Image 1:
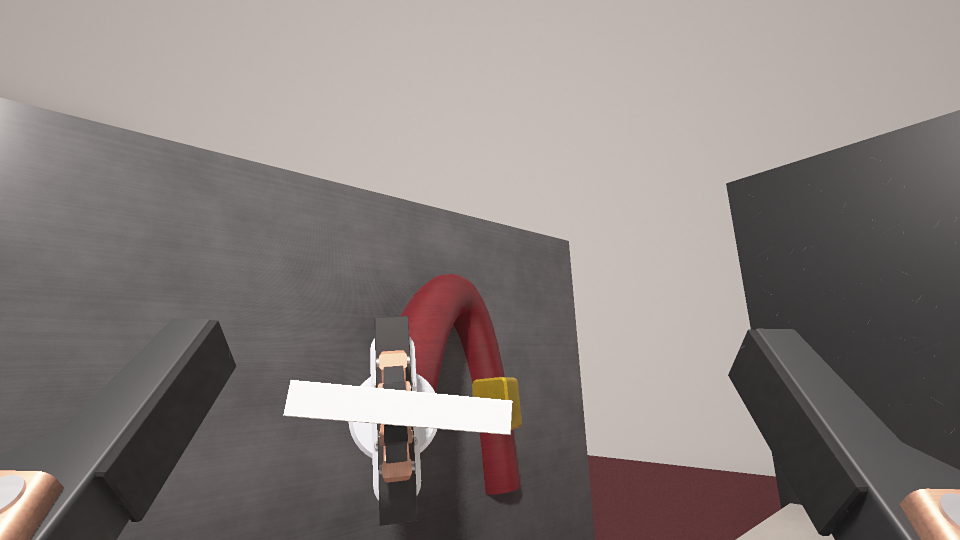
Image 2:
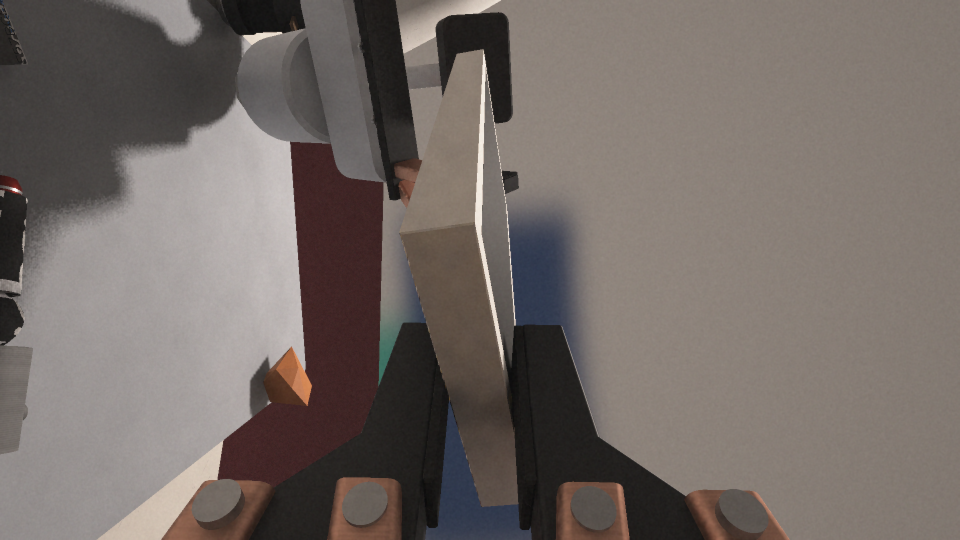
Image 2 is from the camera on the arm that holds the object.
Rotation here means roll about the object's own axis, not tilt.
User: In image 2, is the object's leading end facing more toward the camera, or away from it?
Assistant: away
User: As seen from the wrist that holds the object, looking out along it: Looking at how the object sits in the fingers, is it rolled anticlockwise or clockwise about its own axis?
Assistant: anticlockwise
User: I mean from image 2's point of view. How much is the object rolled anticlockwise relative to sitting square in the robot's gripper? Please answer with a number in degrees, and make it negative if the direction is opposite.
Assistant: 10
